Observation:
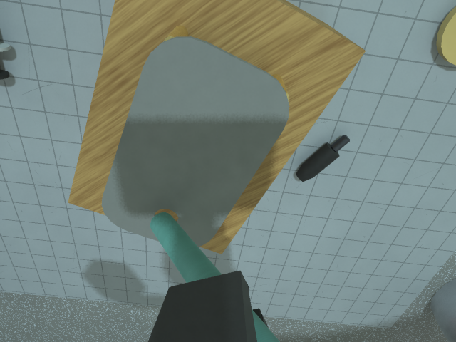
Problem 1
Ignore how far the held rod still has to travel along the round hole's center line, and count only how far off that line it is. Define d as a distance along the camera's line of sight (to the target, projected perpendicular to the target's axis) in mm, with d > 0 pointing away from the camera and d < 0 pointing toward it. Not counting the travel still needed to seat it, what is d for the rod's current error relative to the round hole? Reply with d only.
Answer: -3
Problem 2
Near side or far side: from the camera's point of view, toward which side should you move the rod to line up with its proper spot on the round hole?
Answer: Far side
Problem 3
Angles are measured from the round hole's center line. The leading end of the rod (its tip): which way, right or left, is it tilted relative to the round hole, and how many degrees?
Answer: Left, 24°
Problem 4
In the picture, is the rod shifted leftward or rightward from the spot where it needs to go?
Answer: It's shifted leftward.
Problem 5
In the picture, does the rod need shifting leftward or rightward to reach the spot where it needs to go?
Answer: It needs shifting rightward.
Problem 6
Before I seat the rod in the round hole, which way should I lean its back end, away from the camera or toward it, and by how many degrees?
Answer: Away from the camera, by 25 degrees.
